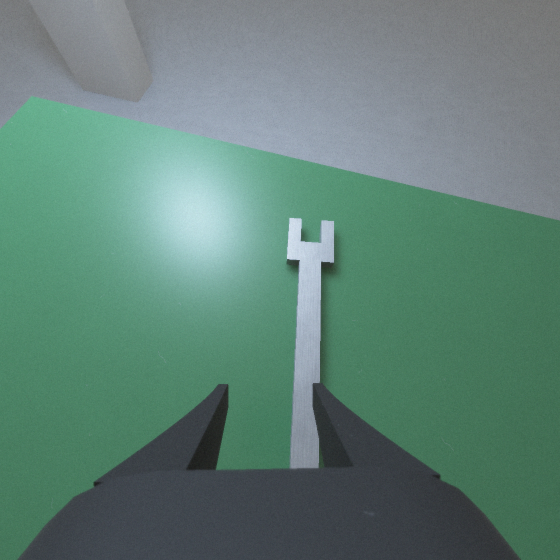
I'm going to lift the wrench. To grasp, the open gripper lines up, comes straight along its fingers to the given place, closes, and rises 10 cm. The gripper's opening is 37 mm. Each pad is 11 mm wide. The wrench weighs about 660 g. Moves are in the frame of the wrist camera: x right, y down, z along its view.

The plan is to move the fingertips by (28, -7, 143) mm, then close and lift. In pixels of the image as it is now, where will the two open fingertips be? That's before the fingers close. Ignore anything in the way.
(285, 325) and (324, 325)

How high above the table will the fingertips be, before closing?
7 mm

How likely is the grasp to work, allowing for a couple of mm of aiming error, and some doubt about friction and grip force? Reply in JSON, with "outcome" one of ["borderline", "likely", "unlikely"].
{"outcome": "likely"}
